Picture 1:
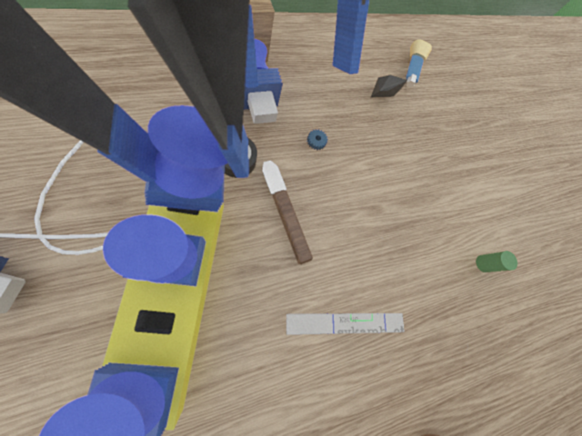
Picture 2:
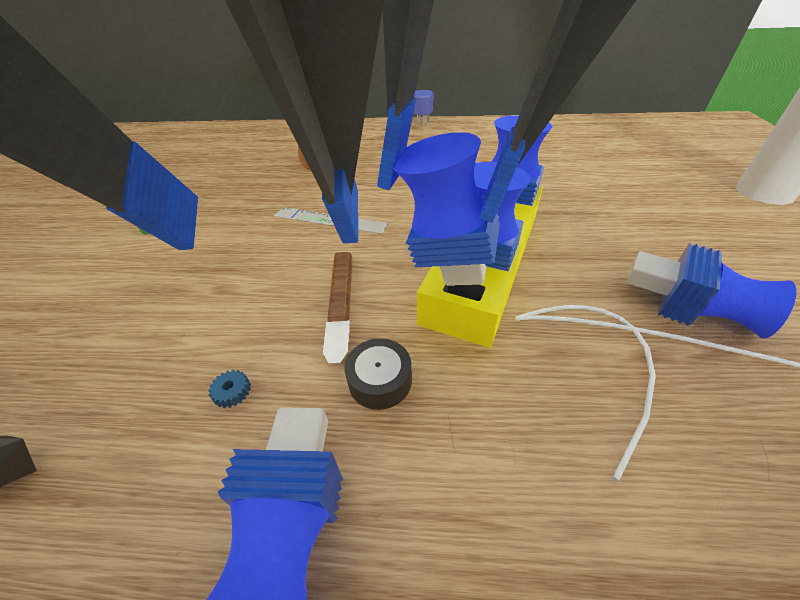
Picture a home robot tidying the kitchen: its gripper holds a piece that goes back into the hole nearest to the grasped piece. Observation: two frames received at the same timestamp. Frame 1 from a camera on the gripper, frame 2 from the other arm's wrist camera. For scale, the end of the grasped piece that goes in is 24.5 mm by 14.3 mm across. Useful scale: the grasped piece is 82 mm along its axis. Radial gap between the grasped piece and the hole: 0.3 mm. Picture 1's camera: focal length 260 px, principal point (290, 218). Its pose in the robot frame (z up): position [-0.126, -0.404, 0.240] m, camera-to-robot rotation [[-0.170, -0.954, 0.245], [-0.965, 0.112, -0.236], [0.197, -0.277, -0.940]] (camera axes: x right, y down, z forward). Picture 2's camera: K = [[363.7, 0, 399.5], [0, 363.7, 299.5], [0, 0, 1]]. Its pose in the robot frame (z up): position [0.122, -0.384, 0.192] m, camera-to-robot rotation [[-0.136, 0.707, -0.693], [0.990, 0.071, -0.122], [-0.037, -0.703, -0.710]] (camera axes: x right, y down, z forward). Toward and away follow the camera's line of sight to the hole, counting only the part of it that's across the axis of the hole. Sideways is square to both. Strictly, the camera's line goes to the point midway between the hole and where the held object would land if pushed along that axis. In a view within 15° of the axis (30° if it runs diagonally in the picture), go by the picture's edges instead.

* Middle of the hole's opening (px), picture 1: (184, 204)
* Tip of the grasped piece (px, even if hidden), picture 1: (182, 200)
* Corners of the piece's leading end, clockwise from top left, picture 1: (166, 190), (198, 194), (197, 210), (164, 206)
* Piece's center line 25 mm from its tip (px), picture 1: (185, 186)
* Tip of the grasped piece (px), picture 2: (465, 277)
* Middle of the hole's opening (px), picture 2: (464, 288)
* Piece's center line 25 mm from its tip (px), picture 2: (457, 246)
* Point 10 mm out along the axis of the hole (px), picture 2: (465, 277)
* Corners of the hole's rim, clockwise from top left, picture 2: (449, 276), (486, 286), (480, 301), (441, 291)
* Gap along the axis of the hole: 10.2 mm
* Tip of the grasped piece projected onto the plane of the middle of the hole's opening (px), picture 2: (463, 288)
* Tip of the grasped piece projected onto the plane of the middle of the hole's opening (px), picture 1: (184, 204)
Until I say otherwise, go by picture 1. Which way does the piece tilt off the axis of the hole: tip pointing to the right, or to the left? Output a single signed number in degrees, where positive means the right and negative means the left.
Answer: -15
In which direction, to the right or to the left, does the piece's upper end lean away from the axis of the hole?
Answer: Right
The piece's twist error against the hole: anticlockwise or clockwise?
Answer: The twist error is anticlockwise.
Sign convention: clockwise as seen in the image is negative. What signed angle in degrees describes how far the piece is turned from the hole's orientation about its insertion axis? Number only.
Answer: 9
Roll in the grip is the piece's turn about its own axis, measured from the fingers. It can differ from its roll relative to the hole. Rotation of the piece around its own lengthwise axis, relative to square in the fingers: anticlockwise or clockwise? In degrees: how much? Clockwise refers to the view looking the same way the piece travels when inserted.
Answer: 2° anticlockwise
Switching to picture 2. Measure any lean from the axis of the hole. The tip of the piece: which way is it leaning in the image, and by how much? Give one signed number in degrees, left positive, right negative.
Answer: -15°
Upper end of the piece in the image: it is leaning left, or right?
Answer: left
